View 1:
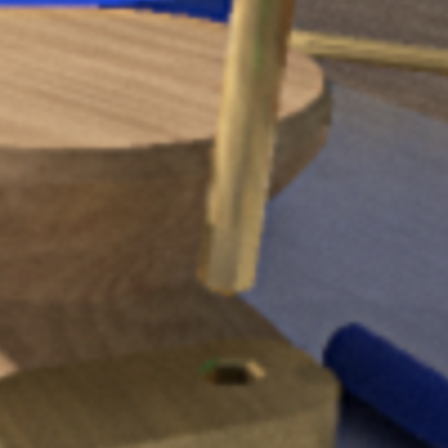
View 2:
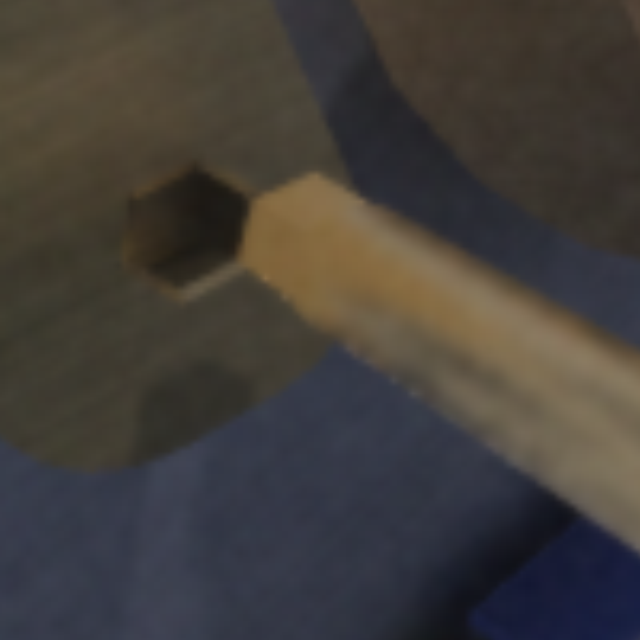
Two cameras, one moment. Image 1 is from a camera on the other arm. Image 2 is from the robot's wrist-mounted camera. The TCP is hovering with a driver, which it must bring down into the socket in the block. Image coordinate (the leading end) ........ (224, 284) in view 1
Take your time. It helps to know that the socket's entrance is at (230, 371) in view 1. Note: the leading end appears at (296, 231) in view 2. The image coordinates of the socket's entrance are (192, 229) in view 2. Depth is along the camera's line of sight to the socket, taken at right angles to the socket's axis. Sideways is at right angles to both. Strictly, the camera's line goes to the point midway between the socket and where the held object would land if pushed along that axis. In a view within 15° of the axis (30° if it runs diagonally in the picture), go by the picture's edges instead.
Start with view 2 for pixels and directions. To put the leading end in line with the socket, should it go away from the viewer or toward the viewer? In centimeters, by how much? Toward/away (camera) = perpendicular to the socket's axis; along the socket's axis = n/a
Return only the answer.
toward, 0.18 cm

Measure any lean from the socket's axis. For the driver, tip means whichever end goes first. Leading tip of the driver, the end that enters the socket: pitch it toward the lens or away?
Away

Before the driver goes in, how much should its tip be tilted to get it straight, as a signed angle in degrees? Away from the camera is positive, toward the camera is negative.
+4°

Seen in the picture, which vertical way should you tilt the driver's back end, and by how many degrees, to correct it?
Up, 5°

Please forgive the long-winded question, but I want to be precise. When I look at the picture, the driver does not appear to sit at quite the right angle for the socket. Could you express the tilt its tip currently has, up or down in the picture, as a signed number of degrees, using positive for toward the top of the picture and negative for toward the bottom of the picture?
+5°

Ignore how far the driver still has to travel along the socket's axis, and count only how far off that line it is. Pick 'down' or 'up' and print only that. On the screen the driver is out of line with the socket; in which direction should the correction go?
down
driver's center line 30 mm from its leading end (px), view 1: (252, 85)
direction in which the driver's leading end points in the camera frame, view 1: [-0.15, 0.91, 0.40]
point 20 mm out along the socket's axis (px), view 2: (292, 271)
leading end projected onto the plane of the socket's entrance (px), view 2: (233, 207)
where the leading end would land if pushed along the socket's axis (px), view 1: (221, 363)
